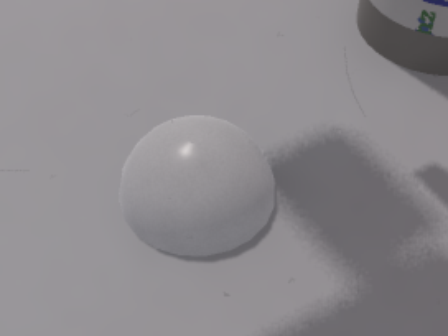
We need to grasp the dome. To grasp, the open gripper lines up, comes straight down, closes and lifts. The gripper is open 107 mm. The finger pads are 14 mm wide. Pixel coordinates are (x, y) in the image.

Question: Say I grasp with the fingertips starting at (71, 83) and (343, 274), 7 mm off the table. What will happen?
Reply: It's held firmly, and lifts cleanly.
